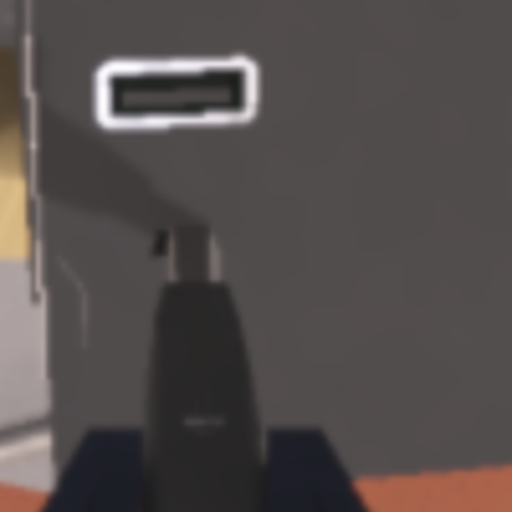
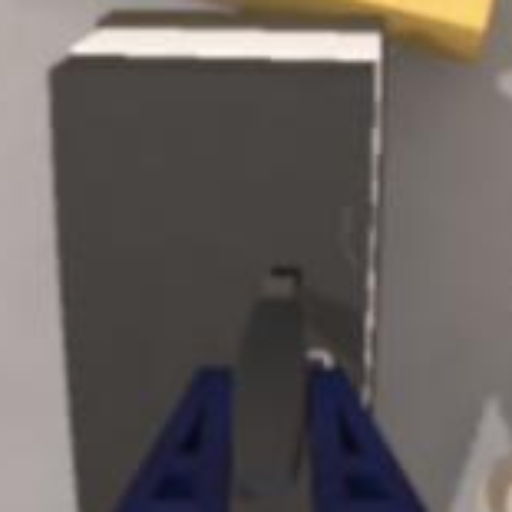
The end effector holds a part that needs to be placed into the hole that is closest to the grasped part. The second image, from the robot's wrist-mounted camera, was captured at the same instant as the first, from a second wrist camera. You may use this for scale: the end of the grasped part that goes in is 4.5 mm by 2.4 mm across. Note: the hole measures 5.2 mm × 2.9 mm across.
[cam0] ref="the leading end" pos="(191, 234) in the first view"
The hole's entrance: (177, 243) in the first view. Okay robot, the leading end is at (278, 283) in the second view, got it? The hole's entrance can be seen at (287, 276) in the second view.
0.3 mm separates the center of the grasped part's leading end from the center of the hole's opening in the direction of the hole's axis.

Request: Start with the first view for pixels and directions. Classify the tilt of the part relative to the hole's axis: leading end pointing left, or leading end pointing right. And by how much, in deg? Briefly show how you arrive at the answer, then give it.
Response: Leading end at (191, 234)
30 mm back along its center line: (202, 452)
If it were straight, that would be at (226, 450)
The difference has a component of 23.9 px left
At about 12.83 px/mm, that's 23.9 / 12.83 = 1.9 mm
Its rear end leans asin(1.9 / 30) = 4° that way, so its leading end points right
Answer: 4° right
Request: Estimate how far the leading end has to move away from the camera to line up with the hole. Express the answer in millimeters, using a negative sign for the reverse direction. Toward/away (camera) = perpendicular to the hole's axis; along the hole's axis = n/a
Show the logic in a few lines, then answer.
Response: The first view: leading end at (191, 234), hole at (177, 243)
The second view: leading end at (278, 283), hole at (287, 276)
Let g be the gap along the axis, d the offset away from the first view's camera, and s the offset to the right in the first view
s ≈ 1.4 mm
In the first view it looks -0.6 mm out along the axis: 0.58 g + 0.82 d - 0.01 s = -0.6
In the second view it looks 1.3 mm out along the axis: 0.39 g - 0.88 d + 0.28 s = 1.3
Solving: g = 0.3 mm, d = -0.9 mm
Answer: 0.9
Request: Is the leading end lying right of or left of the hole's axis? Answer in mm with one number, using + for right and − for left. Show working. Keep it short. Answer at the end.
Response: Leading end at (191, 234), hole at (177, 243)
Gap along the axis ≈ 0.3 mm
Pushed straight in, it lands at (191, 232)
Its miss has a component of 15.3 px right
Scale that way ≈ 10.83 px/mm
Offset = 15.3 / 10.83 = 1.4 mm
Answer: 1.4
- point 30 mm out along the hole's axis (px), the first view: (209, 459)
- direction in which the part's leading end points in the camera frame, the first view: [-0.03, -0.43, 0.90]
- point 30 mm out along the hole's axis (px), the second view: (267, 365)
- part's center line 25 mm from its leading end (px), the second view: (273, 355)
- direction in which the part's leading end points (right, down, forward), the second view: [0.03, -0.20, 0.98]
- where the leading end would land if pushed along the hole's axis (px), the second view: (278, 282)
